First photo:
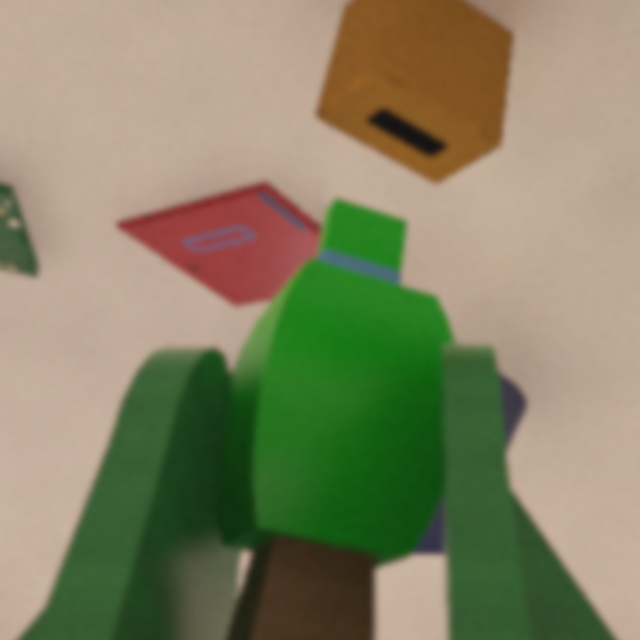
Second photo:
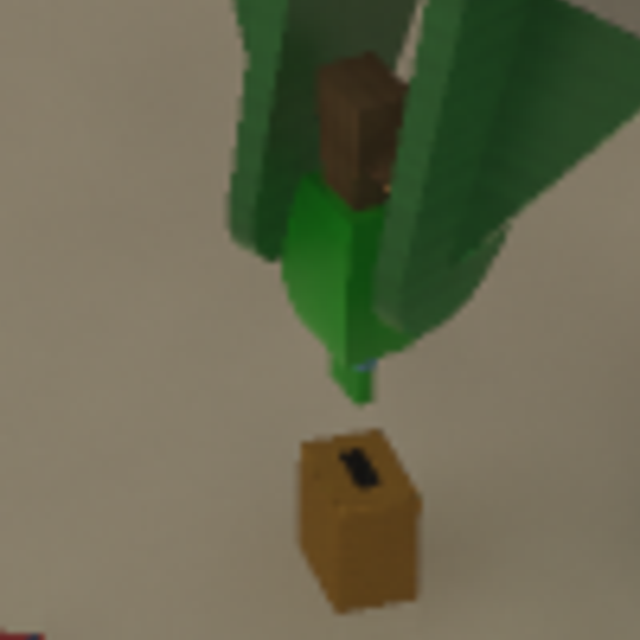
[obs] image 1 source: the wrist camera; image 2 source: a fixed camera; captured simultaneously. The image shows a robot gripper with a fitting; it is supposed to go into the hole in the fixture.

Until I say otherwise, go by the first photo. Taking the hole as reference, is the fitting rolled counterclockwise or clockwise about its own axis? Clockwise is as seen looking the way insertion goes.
counterclockwise

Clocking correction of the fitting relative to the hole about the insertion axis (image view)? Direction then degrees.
CW 12 deg

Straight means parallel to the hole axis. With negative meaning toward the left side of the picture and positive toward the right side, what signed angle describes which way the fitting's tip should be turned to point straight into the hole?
+2°

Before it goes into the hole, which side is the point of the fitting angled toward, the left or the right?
It's angled toward the left.

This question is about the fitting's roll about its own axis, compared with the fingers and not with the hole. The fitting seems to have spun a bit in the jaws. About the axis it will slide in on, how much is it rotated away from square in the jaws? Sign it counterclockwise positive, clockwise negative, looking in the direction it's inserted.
-26°

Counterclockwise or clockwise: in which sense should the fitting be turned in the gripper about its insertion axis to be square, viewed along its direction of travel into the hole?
Counterclockwise
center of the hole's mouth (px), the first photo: [407, 133]
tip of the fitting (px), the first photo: [367, 213]
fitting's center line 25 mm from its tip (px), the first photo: [313, 551]
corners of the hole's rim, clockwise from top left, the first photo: [363, 120], [382, 106], [451, 145], [430, 158]
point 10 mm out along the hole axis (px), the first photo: [388, 233]
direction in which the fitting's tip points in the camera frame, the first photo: [0.10, -0.81, 0.58]
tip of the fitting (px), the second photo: [351, 389]
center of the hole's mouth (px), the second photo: [360, 468]
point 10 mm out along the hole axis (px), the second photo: [362, 390]
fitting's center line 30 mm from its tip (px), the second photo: [362, 149]
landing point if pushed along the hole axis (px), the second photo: [349, 459]
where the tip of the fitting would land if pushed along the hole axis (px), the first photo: [385, 125]
